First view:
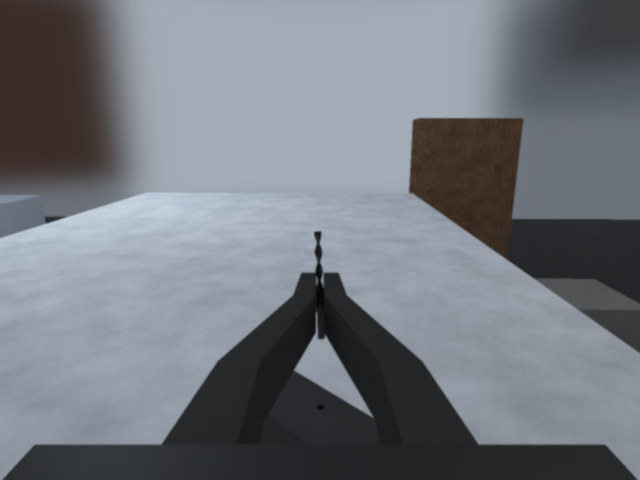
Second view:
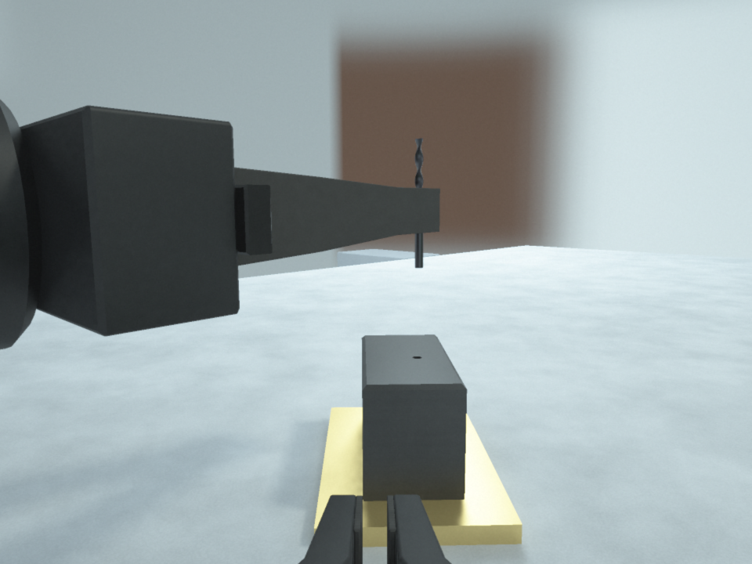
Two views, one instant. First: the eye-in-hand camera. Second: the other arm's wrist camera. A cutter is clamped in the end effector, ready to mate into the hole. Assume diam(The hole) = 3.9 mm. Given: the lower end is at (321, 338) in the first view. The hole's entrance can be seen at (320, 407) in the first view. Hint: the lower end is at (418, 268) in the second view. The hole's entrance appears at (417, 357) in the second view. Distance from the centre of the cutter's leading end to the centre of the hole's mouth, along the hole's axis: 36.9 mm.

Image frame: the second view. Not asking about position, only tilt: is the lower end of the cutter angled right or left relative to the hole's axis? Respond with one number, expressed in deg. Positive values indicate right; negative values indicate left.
0

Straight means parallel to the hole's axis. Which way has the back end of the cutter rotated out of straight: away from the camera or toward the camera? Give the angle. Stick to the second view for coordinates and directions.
Away from the camera, 3°

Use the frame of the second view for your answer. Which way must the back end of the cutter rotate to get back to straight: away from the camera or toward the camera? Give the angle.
Toward the camera, 3°

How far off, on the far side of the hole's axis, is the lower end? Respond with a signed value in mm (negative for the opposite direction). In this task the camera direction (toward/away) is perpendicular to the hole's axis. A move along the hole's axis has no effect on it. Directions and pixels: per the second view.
-0.1
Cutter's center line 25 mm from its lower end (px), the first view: (319, 287)
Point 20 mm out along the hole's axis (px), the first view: (320, 370)
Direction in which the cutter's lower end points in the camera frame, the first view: [0.03, 0.98, 0.22]
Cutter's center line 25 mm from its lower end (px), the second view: (419, 205)
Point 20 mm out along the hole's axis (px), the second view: (417, 309)
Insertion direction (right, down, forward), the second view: [0.00, 0.99, 0.14]
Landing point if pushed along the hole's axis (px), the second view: (418, 357)
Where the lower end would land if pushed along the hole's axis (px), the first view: (321, 407)
